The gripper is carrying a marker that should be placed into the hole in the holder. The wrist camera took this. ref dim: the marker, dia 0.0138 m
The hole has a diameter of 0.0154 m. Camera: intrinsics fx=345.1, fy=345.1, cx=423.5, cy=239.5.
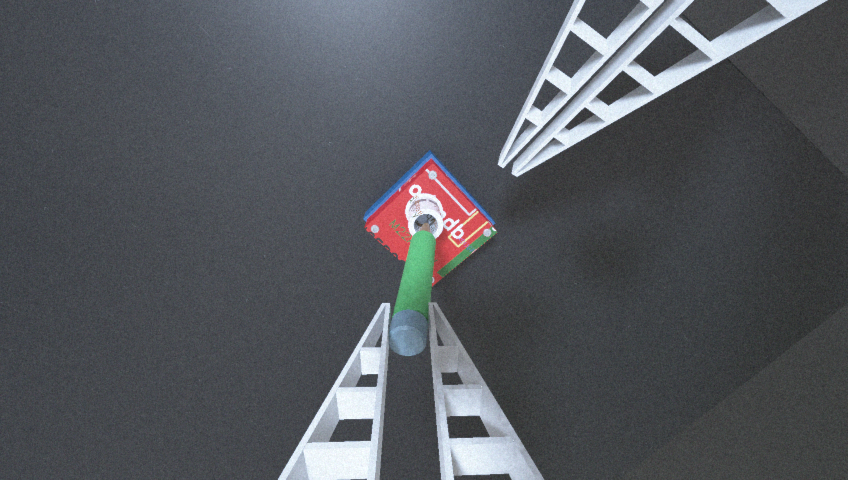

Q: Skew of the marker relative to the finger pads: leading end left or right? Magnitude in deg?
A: right, 7°
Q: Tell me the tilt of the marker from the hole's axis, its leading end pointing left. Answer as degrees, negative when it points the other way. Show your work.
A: Leading end at [426, 221]
50 mm back along its center line: [420, 261]
If it were straight, that would be at [431, 256]
The difference has a component of 12.2 px left
At about 2.02 px/mm, that's 12.2 / 2.02 = 6.0 mm
Its back end leans asin(6.0 / 50) = 7° that way, so its leading end points right
=> -7
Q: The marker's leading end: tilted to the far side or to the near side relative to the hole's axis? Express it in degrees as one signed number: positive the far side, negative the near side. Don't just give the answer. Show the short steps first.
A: If it were straight, the marker would be seen about 21° from end-on
It's seen about 23° from end-on
Its back end leans 23 - 21 = 2° to the far side, so its leading end points to the near side
=> -2
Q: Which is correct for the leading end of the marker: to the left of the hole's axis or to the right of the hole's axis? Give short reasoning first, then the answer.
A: Leading end at [426, 221], hole at [425, 225]
Gap along the axis ≈ 0.2 mm
Pushed straight in, it lands at [426, 221]
Its miss has a component of 1.5 px right
Scale that way ≈ 1.59 px/mm
Offset = 1.5 / 1.59 = 0.9 mm
=> right
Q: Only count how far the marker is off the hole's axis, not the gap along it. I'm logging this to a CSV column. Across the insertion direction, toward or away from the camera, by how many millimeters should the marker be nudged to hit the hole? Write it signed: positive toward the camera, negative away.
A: -2.7
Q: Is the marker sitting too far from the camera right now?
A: No
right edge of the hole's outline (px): [438, 223]
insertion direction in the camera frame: [-0.04, -0.40, 0.92]
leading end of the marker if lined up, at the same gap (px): [425, 225]
